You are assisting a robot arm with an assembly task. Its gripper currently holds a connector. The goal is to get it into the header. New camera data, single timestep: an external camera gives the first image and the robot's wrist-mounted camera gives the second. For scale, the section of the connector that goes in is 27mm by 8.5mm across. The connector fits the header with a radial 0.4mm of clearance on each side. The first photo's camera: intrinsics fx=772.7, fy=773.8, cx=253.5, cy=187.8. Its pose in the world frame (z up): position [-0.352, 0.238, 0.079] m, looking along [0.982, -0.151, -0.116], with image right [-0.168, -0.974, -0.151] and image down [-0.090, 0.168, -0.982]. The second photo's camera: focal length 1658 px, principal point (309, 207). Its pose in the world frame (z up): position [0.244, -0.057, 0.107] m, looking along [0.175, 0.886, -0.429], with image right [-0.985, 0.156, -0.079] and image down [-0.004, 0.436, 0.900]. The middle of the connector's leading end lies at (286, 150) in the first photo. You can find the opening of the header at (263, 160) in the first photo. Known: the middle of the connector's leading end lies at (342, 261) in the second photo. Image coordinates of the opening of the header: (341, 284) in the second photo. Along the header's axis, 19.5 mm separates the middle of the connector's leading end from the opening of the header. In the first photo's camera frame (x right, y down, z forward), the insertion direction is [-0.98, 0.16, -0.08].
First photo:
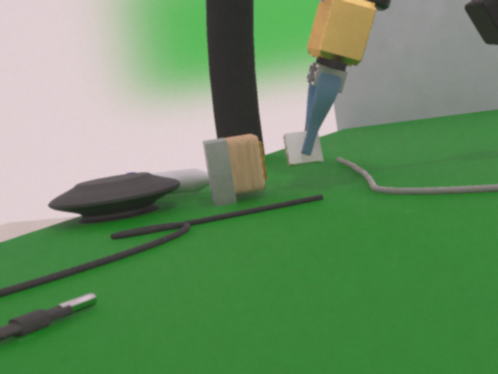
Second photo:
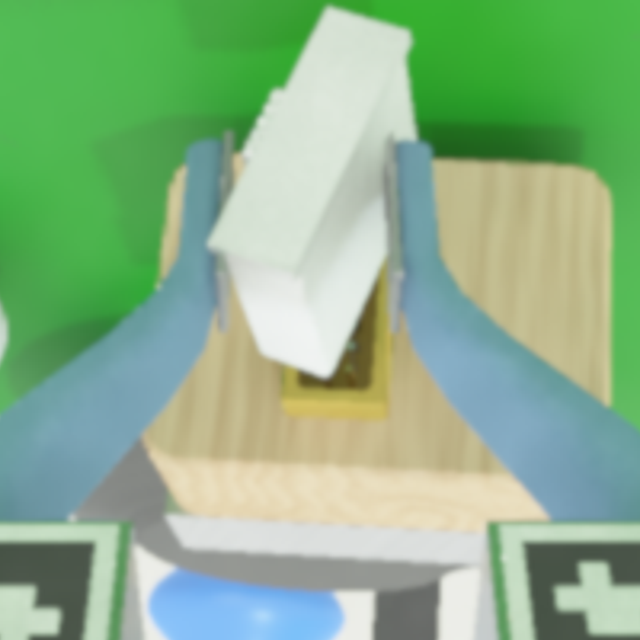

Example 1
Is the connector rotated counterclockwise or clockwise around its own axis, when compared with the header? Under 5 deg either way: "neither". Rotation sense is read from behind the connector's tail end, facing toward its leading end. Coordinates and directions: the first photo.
clockwise
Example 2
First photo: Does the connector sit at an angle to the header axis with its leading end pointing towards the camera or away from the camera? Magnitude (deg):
3 deg towards
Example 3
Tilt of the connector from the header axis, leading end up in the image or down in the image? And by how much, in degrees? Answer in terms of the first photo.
2 deg up
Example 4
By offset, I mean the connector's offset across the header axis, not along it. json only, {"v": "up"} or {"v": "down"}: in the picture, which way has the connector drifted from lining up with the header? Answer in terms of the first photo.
{"v": "up"}
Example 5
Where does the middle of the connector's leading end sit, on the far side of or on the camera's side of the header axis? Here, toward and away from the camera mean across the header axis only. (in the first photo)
camera's side
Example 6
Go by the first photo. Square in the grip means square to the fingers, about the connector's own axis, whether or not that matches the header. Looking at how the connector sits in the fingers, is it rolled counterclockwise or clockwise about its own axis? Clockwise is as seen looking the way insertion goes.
clockwise
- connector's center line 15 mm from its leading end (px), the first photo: (304, 148)
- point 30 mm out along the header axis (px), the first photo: (299, 154)
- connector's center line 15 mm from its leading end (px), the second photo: (326, 198)
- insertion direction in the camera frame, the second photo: [0.08, 0.43, 0.90]
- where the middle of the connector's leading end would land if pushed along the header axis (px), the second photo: (353, 325)
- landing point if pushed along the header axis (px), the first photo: (263, 154)
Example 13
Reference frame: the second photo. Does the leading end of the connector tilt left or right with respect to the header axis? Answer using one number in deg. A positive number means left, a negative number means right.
-2
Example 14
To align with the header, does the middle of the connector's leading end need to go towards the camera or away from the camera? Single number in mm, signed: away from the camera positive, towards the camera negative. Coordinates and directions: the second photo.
5.7
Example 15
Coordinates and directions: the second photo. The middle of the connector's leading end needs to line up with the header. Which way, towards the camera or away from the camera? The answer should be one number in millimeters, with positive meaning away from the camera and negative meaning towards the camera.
5.7
